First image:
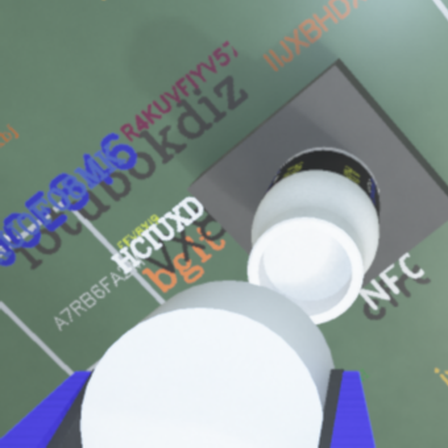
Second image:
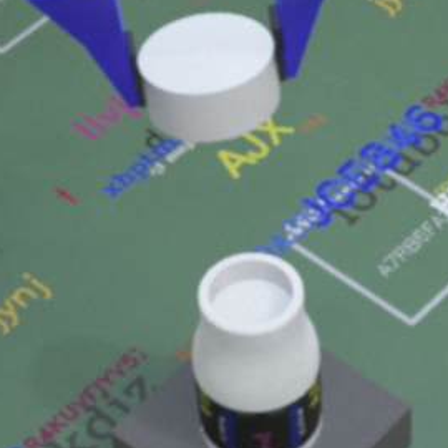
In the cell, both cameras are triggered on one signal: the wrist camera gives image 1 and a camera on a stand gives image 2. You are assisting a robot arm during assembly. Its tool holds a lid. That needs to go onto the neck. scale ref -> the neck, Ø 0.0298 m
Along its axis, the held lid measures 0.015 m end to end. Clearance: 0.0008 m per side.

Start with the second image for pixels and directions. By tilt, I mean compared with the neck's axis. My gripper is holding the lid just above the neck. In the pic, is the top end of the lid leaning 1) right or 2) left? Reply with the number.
2
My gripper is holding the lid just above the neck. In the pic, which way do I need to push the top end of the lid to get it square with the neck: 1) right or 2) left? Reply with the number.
1
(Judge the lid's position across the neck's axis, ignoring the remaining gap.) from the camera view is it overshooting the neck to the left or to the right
to the left
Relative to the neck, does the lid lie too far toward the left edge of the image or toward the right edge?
It lies too far toward the left edge.
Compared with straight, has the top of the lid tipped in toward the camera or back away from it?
It has tipped 9 degrees back away from the camera.
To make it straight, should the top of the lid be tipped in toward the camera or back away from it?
It should be tipped 9 degrees in toward the camera.
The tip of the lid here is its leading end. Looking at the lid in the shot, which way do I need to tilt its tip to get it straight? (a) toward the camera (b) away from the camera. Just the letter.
b
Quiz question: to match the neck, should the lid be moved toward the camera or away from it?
Toward it
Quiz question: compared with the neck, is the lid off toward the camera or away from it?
Away from it
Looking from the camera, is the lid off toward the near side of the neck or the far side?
Far side
